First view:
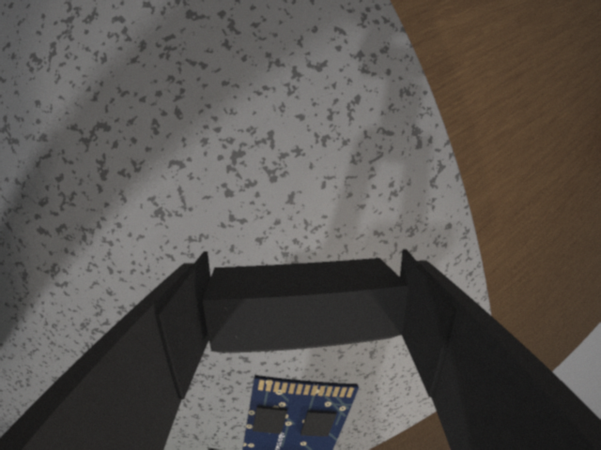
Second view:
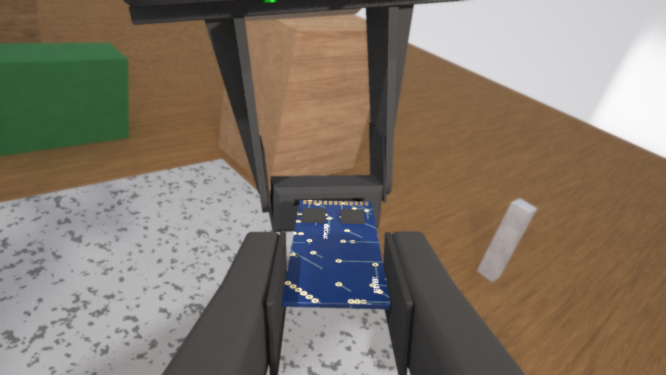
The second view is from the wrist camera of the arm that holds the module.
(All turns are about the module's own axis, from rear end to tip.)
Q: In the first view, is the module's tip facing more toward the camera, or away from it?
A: toward
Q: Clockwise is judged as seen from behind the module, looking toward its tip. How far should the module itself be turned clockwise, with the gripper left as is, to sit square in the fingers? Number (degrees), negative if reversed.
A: -1
